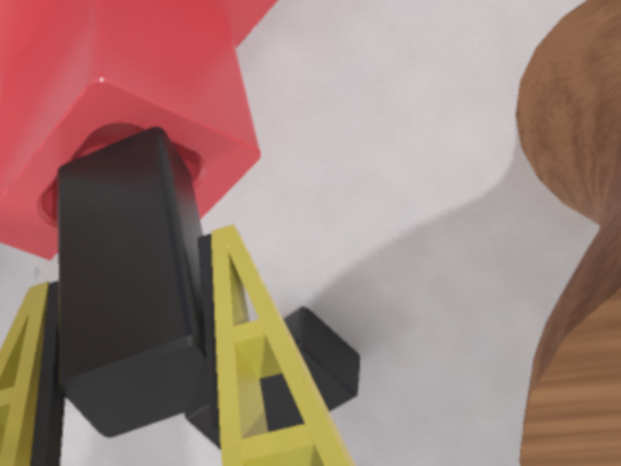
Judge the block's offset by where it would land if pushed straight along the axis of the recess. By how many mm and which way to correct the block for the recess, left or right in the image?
0.9 mm left

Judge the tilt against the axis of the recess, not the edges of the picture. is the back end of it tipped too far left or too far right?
right

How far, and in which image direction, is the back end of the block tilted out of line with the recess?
2° to the right

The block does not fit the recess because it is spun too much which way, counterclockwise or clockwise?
clockwise

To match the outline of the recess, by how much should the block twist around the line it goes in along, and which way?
Anticlockwise, 32°.

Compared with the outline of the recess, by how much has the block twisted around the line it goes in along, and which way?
Clockwise, 32°.

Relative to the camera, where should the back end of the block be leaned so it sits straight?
Away from the camera

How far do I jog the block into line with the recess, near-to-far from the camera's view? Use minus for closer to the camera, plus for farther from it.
+6.0 mm

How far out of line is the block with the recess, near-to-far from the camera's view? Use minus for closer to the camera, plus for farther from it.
-6.0 mm

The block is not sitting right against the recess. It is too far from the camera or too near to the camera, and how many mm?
Too near to the camera, by 6.0 mm.
